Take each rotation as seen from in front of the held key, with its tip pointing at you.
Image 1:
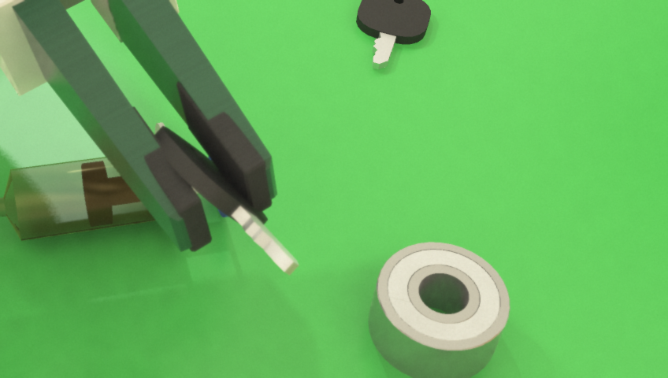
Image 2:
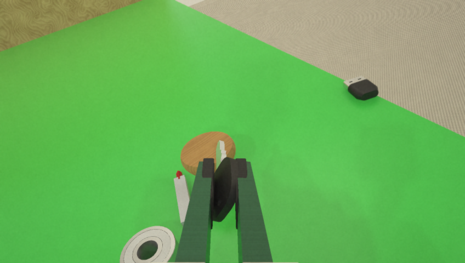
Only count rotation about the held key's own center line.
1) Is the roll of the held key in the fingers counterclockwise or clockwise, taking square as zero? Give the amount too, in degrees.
counterclockwise, 24°
